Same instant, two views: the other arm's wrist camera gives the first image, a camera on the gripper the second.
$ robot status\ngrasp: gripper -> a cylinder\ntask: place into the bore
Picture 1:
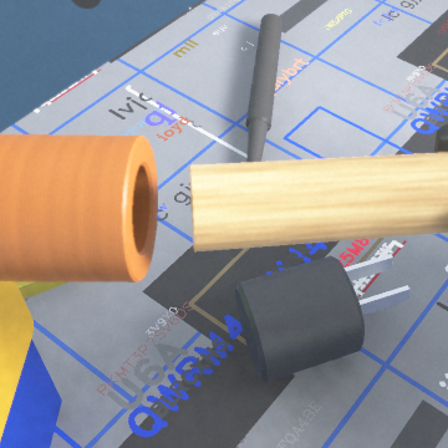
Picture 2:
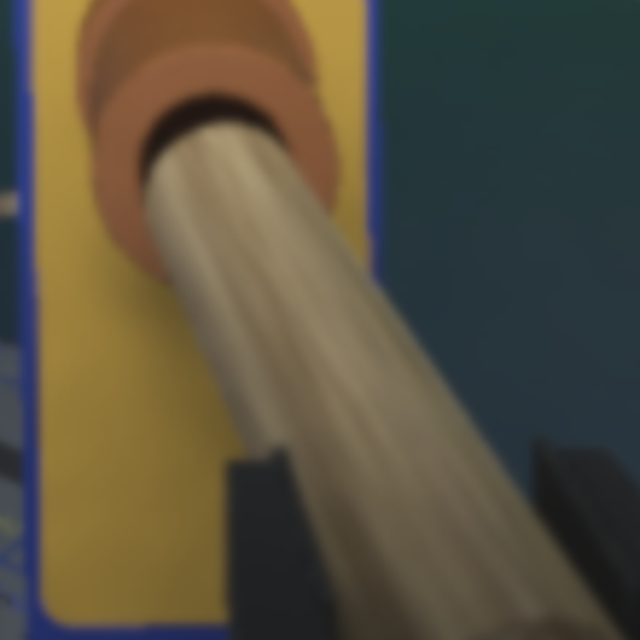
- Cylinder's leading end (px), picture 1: (192, 208)
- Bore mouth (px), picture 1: (143, 208)
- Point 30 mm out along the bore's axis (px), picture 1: (320, 210)
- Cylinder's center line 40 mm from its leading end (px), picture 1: (417, 194)
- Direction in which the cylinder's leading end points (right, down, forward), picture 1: [-0.97, 0.05, -0.23]
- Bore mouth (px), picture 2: (215, 171)
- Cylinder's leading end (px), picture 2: (221, 200)
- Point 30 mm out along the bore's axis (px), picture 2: (241, 301)
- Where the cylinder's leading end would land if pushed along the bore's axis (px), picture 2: (215, 170)
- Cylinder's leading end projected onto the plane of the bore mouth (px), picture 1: (143, 207)

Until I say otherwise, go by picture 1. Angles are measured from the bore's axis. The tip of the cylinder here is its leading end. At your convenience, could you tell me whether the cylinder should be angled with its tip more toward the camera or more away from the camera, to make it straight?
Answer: Away

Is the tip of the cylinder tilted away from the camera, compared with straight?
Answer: No

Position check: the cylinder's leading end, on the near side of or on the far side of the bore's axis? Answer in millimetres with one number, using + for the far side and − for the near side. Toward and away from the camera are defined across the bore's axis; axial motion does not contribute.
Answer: 0.0

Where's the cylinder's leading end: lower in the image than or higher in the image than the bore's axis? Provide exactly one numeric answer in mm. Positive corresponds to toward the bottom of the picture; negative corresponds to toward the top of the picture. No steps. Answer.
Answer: -0.1

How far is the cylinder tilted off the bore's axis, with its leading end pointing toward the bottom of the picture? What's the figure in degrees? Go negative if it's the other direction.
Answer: +4

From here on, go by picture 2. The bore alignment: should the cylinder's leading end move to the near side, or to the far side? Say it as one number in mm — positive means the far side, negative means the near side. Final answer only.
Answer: +0.1
